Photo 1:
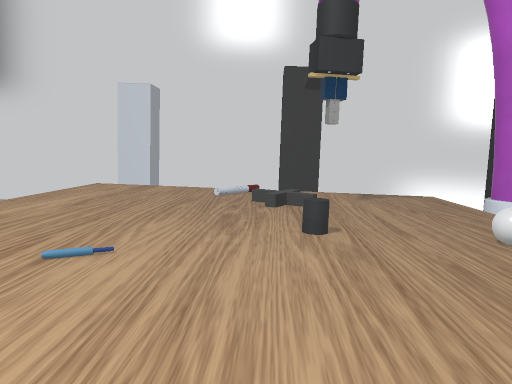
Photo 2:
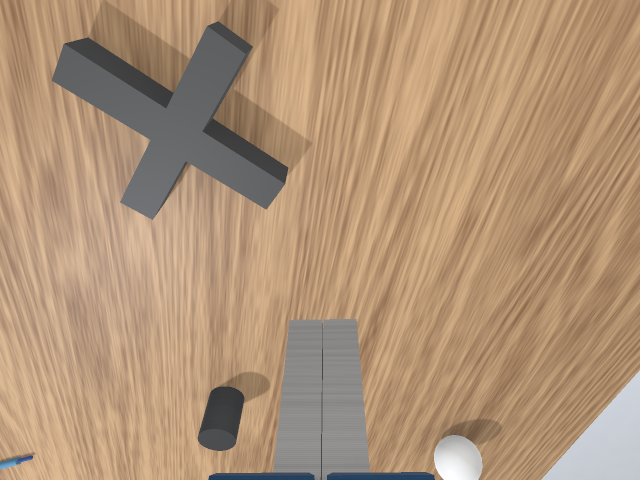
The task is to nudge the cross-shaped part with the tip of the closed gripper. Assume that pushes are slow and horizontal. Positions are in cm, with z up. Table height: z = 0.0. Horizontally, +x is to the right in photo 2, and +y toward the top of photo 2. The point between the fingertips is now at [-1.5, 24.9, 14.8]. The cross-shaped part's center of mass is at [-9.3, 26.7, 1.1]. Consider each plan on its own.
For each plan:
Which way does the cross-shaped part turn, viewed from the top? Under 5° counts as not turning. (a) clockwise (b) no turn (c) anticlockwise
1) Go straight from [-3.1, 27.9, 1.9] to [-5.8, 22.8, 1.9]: a
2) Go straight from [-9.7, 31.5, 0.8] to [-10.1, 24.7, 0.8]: c
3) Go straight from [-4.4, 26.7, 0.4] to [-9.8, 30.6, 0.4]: c
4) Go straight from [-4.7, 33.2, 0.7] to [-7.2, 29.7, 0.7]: b
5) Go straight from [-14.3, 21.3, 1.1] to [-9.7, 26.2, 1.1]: b
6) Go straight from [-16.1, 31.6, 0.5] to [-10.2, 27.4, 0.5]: b
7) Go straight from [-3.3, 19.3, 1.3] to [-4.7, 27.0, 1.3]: c
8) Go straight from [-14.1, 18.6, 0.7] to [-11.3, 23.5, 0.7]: b
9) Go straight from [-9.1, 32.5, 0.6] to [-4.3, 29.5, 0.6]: a
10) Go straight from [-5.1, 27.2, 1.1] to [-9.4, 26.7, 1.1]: b
